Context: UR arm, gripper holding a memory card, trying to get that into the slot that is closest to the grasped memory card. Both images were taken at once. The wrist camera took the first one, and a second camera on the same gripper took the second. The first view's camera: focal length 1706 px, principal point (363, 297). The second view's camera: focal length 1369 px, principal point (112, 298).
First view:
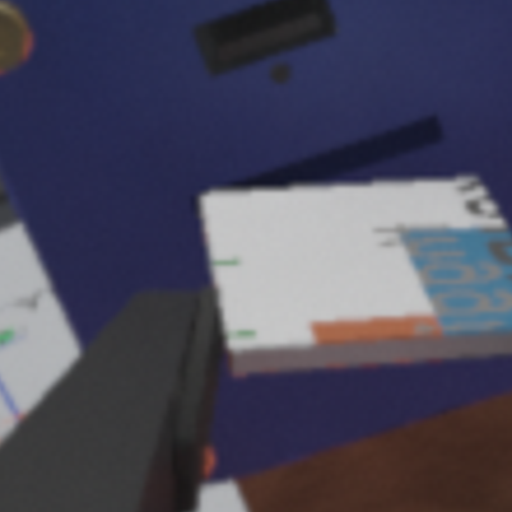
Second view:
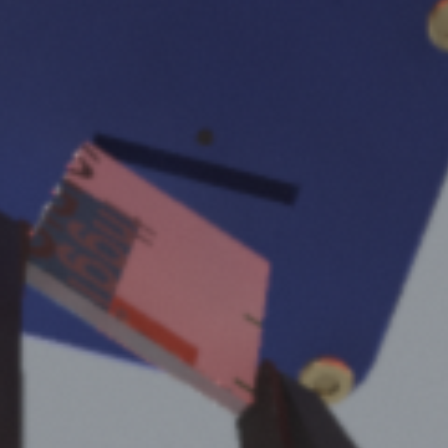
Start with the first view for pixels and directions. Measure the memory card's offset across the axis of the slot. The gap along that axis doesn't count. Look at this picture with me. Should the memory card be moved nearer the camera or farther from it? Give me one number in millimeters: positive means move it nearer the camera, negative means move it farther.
-1 mm
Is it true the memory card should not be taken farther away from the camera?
No
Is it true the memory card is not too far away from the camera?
Yes
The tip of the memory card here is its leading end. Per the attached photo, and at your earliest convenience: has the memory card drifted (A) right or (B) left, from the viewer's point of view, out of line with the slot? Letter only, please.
A
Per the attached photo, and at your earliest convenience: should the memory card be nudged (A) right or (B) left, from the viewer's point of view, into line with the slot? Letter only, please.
B
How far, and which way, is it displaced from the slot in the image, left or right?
2 mm right
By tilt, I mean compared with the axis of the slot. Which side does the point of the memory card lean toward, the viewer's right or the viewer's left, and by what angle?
The viewer's left, 5°
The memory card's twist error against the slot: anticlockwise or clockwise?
The twist error is clockwise.
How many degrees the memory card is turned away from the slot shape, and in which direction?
18° clockwise
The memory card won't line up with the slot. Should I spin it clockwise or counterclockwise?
Spin it 18° counterclockwise.
